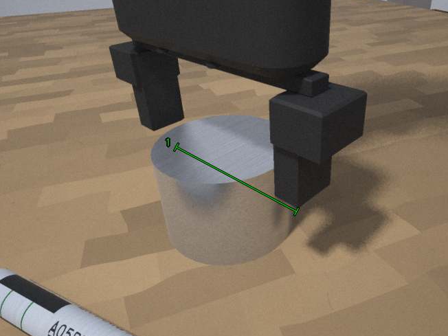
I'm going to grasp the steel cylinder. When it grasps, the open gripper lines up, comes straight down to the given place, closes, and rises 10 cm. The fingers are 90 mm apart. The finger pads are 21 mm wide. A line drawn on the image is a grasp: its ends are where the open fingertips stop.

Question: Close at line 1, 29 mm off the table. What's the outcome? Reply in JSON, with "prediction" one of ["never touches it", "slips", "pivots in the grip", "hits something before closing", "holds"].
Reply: {"prediction": "holds"}
